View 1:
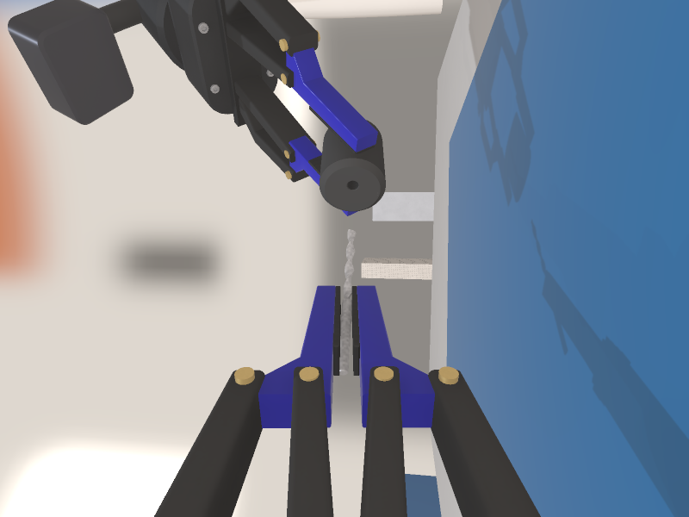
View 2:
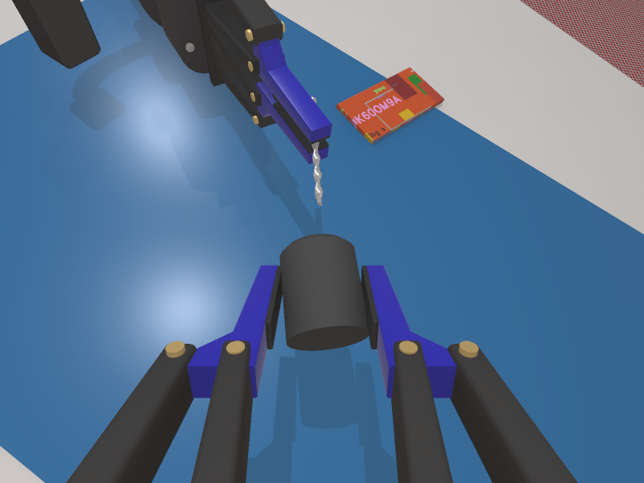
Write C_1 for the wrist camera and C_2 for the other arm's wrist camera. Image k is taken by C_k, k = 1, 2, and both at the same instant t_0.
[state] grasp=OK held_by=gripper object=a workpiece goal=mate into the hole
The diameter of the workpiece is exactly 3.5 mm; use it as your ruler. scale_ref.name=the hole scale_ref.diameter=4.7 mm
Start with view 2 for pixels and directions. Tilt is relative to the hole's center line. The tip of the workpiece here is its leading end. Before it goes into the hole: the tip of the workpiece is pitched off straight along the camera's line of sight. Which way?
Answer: Away from the lens
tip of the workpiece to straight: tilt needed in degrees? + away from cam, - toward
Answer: -2°
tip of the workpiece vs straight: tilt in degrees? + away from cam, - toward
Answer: +2°
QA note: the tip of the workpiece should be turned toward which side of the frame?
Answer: Right
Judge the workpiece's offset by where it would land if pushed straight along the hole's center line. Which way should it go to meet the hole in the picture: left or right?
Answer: Left
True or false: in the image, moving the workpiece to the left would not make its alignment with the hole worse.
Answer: True
